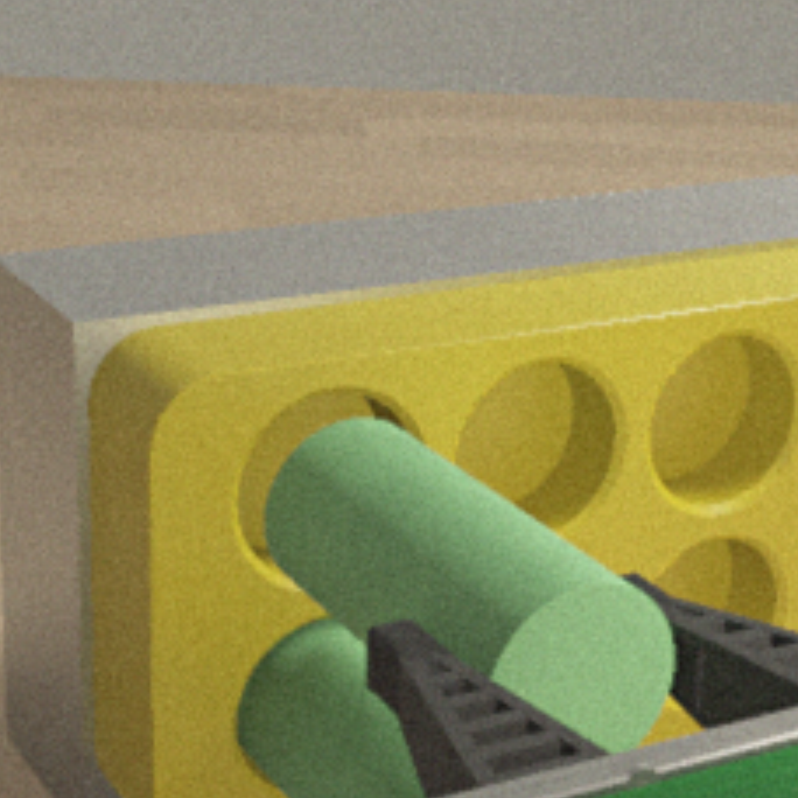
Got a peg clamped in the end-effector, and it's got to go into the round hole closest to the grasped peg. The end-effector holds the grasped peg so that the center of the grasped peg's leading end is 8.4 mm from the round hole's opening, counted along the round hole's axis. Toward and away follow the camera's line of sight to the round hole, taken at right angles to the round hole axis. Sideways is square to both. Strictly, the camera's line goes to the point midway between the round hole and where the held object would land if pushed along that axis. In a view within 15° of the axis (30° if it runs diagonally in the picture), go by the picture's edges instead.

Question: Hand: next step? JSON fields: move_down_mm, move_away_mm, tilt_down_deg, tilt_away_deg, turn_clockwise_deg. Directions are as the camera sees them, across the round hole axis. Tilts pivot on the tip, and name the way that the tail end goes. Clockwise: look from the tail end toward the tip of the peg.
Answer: {"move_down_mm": -0.5, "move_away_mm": 1.0, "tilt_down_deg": 0, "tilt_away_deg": 0, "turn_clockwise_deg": 0}
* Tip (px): (349, 506)
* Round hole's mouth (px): (332, 490)
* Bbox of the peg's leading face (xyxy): [264, 418, 430, 593]
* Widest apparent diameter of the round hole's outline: 200 px
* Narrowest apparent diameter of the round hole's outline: 165 px
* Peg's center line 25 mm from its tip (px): (418, 560)
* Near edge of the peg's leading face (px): (286, 458)
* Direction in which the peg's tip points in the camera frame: [-0.51, -0.30, 0.81]
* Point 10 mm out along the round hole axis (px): (358, 510)
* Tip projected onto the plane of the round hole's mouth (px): (327, 489)
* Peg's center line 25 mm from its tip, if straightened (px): (418, 560)
